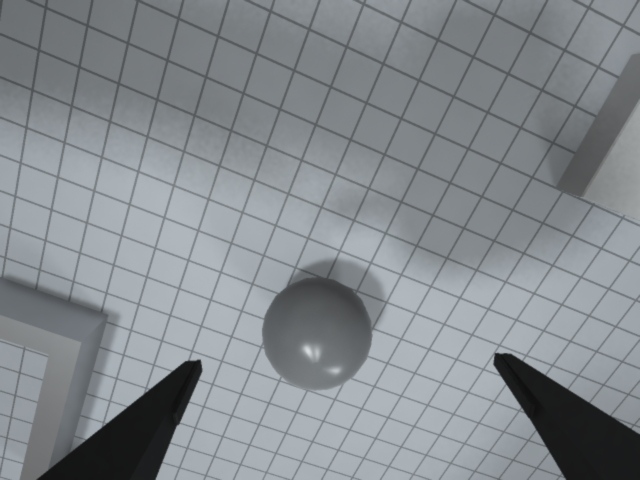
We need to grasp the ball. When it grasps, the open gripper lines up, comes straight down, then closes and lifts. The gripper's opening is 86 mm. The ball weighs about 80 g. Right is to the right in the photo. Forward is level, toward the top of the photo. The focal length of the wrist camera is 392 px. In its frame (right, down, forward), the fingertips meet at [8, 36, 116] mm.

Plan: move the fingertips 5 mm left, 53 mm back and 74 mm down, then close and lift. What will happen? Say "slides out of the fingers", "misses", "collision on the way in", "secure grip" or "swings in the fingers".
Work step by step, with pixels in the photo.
Open fingertips: [243, 360] and [409, 356]
Their height above the table: 57 mm
Way in: clear.
The fingers overlap it by 6 mm from their tips.
They meet a corner or a slope.
That's too steep for friction to hold.
Answer: slides out of the fingers

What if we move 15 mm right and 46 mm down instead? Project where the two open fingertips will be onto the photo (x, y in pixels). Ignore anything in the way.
[270, 292] and [482, 287]
